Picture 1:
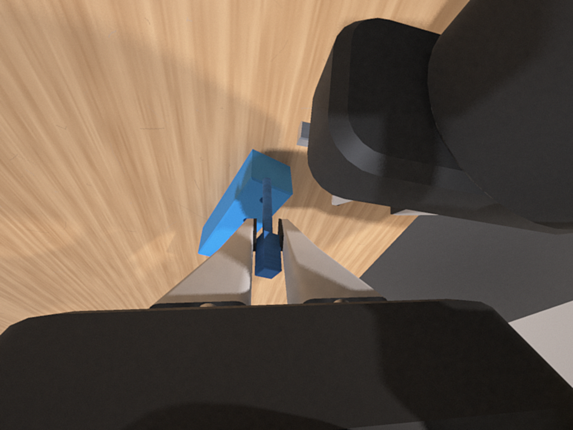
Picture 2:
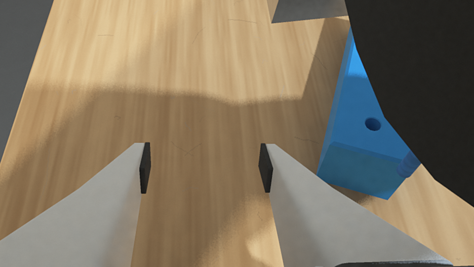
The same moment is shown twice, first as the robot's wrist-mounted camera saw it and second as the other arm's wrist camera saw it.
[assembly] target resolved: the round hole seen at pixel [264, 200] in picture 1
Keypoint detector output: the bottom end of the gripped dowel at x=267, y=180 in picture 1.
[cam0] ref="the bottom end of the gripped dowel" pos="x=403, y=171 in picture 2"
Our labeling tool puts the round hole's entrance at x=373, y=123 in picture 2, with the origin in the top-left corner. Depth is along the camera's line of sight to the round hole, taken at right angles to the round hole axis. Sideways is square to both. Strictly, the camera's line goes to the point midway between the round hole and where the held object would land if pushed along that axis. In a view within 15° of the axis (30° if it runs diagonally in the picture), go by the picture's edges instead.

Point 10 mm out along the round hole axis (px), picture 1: x=264, y=210
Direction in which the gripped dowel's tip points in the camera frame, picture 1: [-0.06, -0.77, 0.64]
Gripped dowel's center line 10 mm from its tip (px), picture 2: x=414, y=157
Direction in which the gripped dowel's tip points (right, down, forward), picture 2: [-0.02, 0.56, 0.83]
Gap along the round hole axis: 6.9 mm
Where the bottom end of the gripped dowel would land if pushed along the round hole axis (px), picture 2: x=396, y=180
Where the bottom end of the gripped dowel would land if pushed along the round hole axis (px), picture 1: x=266, y=172
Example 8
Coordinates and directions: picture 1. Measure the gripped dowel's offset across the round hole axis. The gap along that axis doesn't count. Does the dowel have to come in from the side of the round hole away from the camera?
No
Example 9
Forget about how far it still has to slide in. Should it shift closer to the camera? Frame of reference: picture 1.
No
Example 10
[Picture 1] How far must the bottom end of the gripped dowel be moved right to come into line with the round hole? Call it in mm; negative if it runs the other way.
-2.0
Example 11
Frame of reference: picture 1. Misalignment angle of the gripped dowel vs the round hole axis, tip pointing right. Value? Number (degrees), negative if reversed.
0
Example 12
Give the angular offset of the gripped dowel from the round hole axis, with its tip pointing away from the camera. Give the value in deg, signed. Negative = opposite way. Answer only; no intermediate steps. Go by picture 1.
0
